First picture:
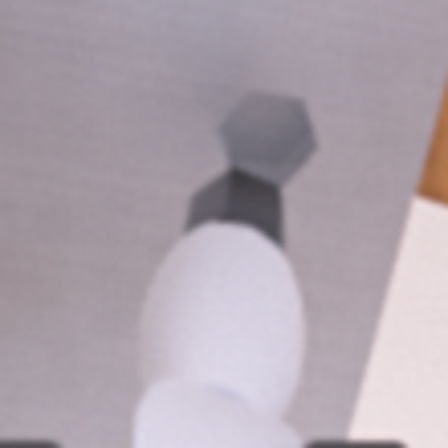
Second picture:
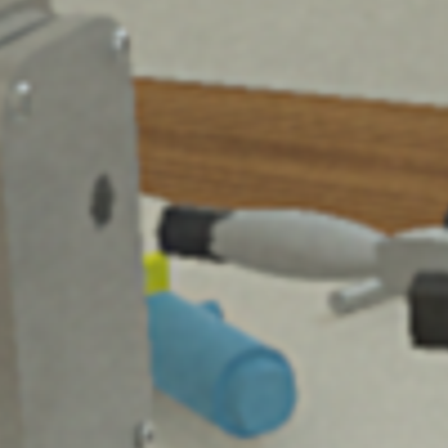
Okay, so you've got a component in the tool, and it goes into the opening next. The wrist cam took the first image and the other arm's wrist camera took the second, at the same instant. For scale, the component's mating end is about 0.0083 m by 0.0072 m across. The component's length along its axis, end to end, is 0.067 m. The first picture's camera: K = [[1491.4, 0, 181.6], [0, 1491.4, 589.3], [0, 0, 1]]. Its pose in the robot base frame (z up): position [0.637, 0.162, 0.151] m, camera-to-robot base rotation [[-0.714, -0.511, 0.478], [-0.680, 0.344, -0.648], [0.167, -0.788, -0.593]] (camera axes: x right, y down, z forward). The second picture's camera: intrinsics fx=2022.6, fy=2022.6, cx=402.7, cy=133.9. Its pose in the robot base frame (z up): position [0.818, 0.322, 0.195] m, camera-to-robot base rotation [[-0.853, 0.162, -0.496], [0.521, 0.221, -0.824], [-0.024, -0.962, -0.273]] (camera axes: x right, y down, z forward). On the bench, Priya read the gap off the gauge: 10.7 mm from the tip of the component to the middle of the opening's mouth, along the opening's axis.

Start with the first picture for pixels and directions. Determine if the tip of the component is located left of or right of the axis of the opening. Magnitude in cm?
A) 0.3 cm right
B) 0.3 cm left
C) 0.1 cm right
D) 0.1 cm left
B
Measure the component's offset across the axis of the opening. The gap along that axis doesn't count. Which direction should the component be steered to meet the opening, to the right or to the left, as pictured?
It should be steered to the right.
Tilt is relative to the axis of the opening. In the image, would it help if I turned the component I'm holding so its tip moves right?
No
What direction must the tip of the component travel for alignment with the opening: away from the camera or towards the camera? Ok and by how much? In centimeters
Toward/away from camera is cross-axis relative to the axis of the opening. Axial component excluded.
Towards, 0.2 cm
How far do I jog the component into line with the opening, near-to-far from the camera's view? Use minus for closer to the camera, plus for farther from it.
-2 mm
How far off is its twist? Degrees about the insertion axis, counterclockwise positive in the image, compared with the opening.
-12.1
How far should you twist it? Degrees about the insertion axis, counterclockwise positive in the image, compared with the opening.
+12.1
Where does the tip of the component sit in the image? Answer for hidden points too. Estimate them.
[239, 213]
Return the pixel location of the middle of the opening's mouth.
[267, 139]
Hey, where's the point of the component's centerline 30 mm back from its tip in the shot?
[213, 404]
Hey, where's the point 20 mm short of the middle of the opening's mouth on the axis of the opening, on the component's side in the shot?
[279, 235]
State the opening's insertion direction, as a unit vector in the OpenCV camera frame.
[0.00, -0.60, 0.80]
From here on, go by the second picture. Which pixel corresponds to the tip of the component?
[166, 229]
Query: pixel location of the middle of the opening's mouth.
[102, 202]
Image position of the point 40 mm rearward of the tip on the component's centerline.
[433, 263]
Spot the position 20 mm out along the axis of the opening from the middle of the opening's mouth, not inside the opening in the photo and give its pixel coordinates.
[233, 210]
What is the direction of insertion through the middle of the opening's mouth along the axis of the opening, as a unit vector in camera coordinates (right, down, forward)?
[-0.97, -0.05, 0.26]
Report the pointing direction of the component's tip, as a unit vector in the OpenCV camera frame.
[-0.94, -0.10, 0.32]
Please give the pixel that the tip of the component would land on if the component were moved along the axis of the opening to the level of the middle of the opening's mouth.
[97, 224]
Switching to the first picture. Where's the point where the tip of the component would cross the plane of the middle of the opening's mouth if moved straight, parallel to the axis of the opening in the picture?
[235, 163]
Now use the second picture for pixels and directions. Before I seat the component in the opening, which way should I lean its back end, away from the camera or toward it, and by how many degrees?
Away from the camera, by 3.9 degrees.
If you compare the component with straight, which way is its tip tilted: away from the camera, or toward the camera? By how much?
Away from the camera, 3.9 degrees
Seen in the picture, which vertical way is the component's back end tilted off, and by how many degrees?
Down, 3.3°
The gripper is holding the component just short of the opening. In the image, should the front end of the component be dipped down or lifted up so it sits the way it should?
down
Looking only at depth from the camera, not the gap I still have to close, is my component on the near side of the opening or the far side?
It's on the near side.
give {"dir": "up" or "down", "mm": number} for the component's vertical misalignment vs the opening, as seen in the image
{"dir": "down", "mm": 3}
